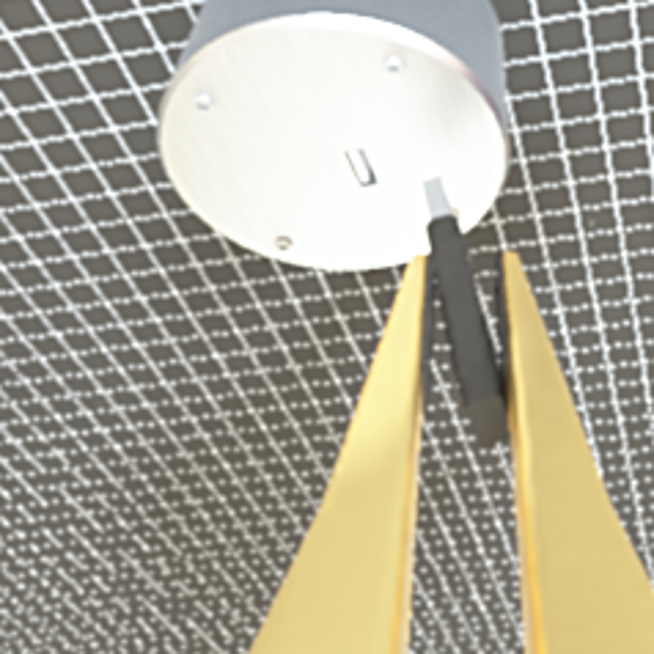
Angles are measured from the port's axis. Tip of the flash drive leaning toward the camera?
No

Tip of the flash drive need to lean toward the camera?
Yes

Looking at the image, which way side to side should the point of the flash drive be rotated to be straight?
Right

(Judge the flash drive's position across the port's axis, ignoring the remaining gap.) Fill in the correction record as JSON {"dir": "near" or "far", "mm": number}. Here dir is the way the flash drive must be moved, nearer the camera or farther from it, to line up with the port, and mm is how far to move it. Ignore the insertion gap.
{"dir": "far", "mm": 2.8}

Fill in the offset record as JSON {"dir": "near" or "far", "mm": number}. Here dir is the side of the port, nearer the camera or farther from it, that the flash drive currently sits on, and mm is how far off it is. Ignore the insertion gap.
{"dir": "near", "mm": 2.8}

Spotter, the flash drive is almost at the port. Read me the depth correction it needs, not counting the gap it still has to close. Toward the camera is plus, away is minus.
-2.8 mm

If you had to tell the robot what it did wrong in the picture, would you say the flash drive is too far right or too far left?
I'd say it's too far right.

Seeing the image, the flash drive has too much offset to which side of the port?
The right

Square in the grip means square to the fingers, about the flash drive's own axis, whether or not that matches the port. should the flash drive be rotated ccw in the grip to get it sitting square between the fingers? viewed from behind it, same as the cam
no
